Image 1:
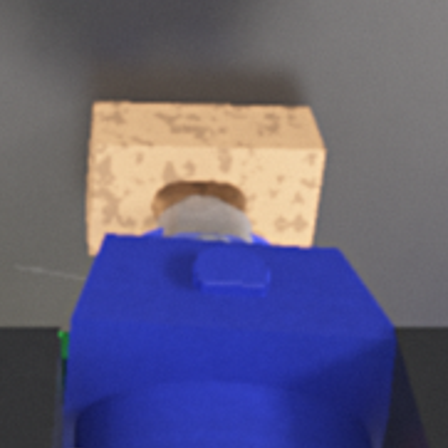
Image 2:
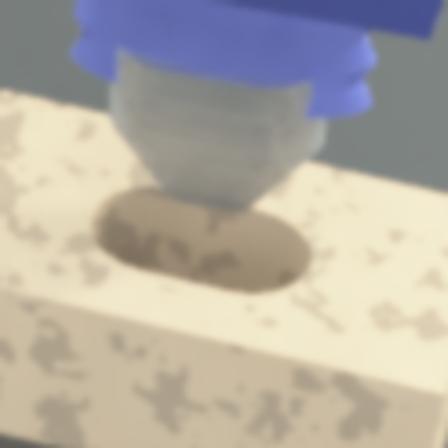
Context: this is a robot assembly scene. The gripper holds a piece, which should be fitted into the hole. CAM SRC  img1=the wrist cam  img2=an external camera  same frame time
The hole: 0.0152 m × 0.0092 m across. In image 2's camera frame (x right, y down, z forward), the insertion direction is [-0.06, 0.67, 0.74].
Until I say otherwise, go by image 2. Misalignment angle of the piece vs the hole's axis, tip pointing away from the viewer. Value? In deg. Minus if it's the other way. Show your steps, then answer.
If it were straight, the piece would be seen about 52° from end-on
It's seen about 52° from end-on
Its rear end leans 52 - 52 = 0°
=> 0
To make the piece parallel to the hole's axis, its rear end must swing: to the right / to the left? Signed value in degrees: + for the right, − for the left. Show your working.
Tip at (211, 189)
10 mm back along its center line: (221, 68)
If it were straight, that would be at (231, 70)
The difference has a component of 10.4 px to the left
At about 15.12 px/mm, that's 10.4 / 15.12 = 0.7 mm
Its rear end leans asin(0.7 / 10) = 4° that way, so its tip points to the right
=> 4
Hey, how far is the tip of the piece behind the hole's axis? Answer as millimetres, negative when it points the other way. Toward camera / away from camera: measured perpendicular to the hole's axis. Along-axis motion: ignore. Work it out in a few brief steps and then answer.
Image 2: tip at (211, 189), hole at (200, 240)
Image 1: tip at (201, 207), hole at (198, 205)
Let g be the gap along the axis, d the offset away from image 2's camera, and s the offset to the right in image 2
s ≈ 0.1 mm
In image 2 it looks 3.5 mm out along the axis: 0.78 g + 0.62 d = 3.5
In image 1 it looks 0.3 mm out along the axis: 0.6 g - 0.79 d + 0.11 s = 0.3
Solving: g = 3.0 mm, d = 1.9 mm
=> 1.9
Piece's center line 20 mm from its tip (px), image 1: (209, 293)
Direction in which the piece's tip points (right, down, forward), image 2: [0.01, 0.68, 0.73]
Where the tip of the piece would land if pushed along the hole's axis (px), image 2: (205, 223)
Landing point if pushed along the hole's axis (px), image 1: (199, 195)
